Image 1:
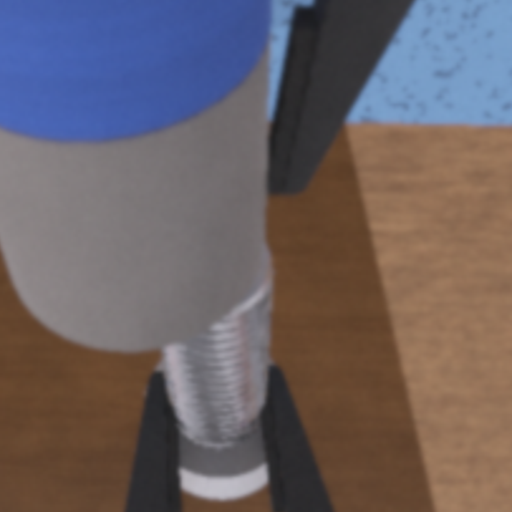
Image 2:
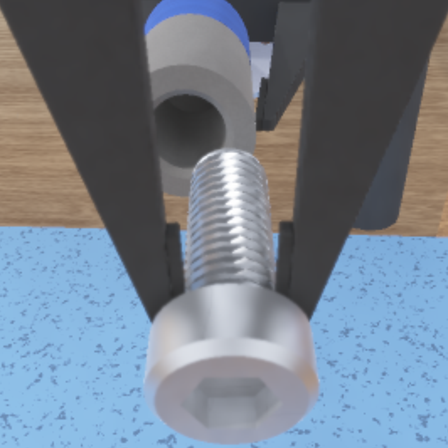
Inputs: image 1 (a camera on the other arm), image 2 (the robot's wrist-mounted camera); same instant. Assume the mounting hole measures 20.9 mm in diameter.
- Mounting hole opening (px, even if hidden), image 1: (134, 238)
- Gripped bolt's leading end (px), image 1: (210, 262)
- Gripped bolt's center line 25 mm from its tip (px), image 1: (214, 336)
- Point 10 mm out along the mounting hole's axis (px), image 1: (140, 278)
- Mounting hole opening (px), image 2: (187, 136)
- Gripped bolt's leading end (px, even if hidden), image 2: (228, 181)
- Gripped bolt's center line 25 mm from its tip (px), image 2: (229, 244)
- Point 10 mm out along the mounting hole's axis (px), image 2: (185, 155)
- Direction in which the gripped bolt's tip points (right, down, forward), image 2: [-0.01, -0.75, 0.66]
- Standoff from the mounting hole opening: 14 mm
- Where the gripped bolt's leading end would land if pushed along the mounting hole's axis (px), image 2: (228, 154)
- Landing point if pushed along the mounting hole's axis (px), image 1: (208, 206)
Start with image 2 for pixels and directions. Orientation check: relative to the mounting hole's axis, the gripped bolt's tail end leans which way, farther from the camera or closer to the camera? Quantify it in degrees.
2.8° farther
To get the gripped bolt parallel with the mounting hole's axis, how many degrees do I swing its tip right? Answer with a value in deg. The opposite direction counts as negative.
0.4
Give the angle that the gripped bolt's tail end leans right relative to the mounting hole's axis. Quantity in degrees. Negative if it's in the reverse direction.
0.4
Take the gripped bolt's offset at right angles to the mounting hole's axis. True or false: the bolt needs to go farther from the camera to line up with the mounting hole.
False
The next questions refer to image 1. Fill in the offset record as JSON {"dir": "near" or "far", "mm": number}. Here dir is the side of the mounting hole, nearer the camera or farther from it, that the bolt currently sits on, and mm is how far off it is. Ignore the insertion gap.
{"dir": "far", "mm": 5}
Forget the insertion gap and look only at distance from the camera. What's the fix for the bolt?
Move it toward the camera.
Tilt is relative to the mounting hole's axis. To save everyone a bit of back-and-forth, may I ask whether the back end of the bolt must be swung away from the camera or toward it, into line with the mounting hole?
Toward
